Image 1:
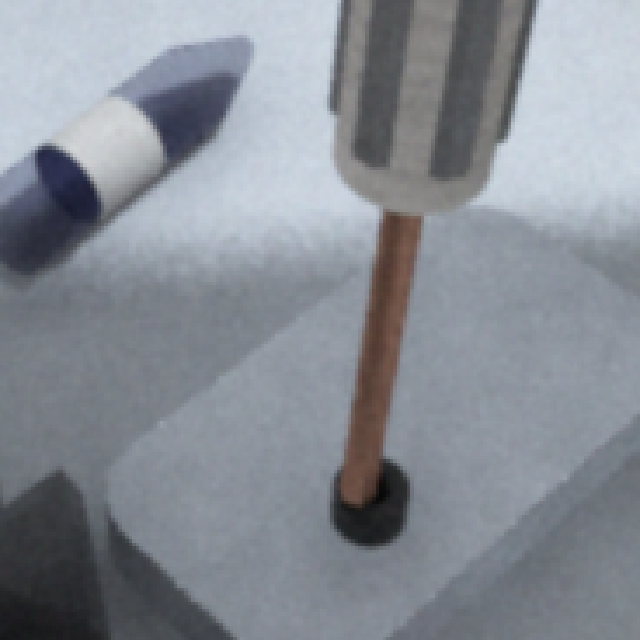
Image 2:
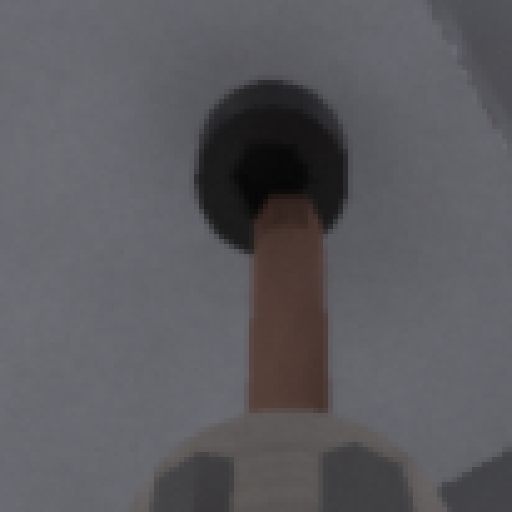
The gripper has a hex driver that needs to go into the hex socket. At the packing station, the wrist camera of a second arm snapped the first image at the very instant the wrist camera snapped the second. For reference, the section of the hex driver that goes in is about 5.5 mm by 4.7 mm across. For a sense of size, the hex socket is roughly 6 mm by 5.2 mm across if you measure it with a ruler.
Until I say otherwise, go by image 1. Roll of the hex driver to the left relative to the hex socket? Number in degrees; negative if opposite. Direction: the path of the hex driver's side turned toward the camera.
3
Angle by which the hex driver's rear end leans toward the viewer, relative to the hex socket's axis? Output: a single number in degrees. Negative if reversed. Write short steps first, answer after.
Tip at [356, 492]
50 mm back along its center line: [391, 281]
If it were straight, that would be at [378, 283]
The difference has a component of 3.5 px away from the viewer
At about 5.72 px/mm, that's 3.5 / 5.72 = 0.6 mm
Its rear end leans asin(0.6 / 50) = 1° that way, so its tip points toward the viewer
=> -1
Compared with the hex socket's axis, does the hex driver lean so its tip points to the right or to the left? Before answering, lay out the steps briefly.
Tip at [356, 492]
50 mm back along its center line: [391, 281]
If it were straight, that would be at [378, 283]
The difference has a component of 12.6 px to the right
At about 7.55 px/mm, that's 12.6 / 7.55 = 1.7 mm
Its rear end leans asin(1.7 / 50) = 2° that way, so its tip points to the left
=> Left
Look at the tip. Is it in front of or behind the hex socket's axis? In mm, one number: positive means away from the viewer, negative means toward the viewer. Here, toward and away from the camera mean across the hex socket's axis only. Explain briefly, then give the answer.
Image 1: tip at [356, 492], hex socket at [371, 487]
Image 2: tip at [288, 225], hex socket at [271, 181]
Let g be the gap along the axis, d the offset away from image 1's camera, and s the offset to the right in image 1
s ≈ -2.2 mm
In image 1 it looks -1.1 mm out along the axis: 0.56 g + 0.83 d + 0.01 s = -1.1
In image 2 it looks 1.4 mm across the axis (right is positive): -0.93 d + 0.37 s = 1.4
Solving: g = 1.6 mm, d = -2.4 mm
=> -2.4
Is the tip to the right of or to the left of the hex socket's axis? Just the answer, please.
Left
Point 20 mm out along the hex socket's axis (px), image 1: [380, 410]
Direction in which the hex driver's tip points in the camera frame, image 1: [-0.02, 0.68, 0.73]
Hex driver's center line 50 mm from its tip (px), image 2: [288, 442]
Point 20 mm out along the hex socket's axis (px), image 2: [269, 263]
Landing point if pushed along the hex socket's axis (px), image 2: [288, 219]
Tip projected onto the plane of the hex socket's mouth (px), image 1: [355, 498]
